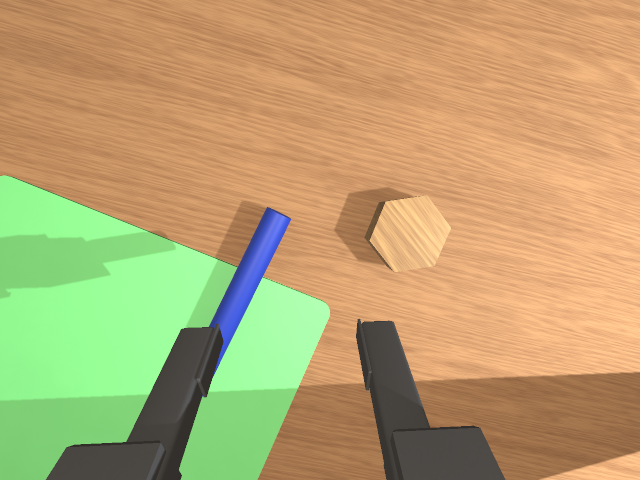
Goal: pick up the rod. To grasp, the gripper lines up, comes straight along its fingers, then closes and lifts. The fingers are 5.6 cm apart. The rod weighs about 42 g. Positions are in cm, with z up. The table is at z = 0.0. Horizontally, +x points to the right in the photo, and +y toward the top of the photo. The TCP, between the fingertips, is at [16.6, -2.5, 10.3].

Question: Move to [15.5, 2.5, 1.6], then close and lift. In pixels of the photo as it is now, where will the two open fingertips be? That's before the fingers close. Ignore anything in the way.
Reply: [241, 210] and [321, 208]

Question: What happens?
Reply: It slips out as the fingers close.

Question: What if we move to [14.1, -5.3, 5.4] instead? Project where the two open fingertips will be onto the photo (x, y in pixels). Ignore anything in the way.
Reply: [207, 341] and [301, 338]

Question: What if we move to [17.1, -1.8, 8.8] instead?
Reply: [241, 305] and [362, 301]

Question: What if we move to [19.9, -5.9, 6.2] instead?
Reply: [304, 356] and [400, 352]

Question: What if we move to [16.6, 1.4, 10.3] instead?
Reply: [216, 240] and [356, 236]

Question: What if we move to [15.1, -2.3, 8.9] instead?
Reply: [198, 316] and [320, 312]

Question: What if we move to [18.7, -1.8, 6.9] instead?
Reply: [280, 292] and [385, 289]
